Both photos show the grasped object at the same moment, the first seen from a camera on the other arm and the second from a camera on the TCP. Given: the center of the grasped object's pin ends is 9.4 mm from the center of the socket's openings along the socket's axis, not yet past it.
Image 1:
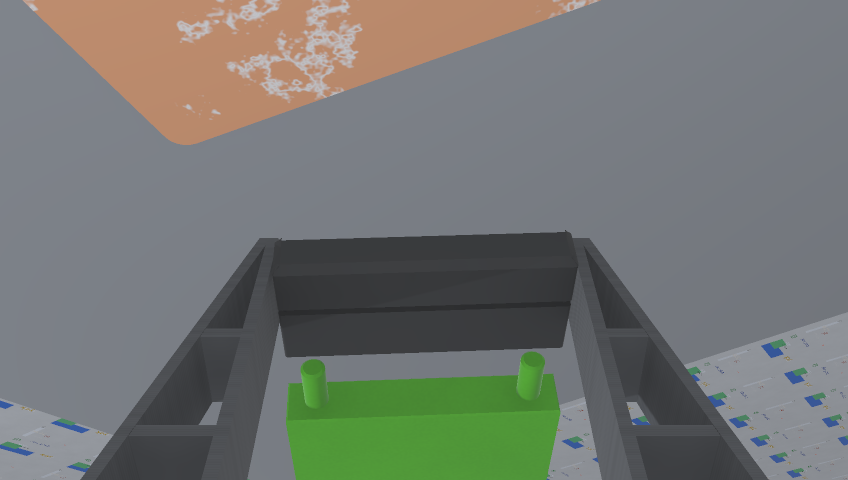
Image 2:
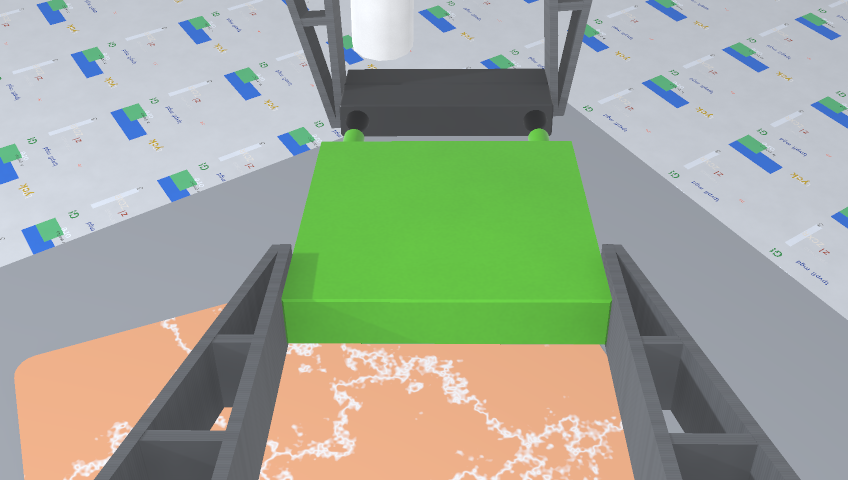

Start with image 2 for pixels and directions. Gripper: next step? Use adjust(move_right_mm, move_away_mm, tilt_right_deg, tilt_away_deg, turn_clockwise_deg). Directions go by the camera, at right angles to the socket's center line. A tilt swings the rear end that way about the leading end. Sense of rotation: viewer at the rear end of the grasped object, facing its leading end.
adjust(0.0, 0.0, 0, 0, 0)

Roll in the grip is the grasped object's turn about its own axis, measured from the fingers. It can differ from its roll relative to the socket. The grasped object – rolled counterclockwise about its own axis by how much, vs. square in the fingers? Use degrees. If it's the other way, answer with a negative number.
0

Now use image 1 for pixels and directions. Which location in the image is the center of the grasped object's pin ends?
[423, 363]

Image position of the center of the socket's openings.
[423, 335]

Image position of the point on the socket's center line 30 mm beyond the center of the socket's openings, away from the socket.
[422, 417]

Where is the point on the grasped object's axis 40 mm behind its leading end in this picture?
[421, 461]

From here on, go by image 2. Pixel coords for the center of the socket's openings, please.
[446, 121]

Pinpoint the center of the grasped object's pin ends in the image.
[446, 136]

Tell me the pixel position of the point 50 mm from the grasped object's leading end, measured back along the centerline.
[446, 243]

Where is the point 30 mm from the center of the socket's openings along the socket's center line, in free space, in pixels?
[446, 176]

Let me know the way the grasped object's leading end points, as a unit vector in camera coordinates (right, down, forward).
[0.02, -0.55, 0.83]

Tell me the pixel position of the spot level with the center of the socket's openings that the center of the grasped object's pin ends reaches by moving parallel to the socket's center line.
[446, 121]

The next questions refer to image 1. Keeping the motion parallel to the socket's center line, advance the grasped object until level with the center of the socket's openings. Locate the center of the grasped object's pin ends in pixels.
[423, 335]
